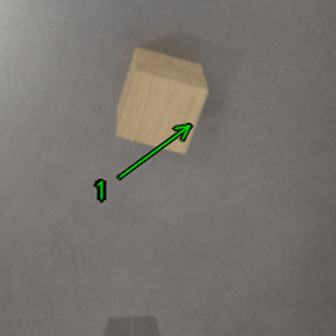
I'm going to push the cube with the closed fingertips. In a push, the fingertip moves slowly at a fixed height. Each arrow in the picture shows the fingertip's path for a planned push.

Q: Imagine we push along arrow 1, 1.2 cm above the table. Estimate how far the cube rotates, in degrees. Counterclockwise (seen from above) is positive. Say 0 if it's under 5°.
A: 34
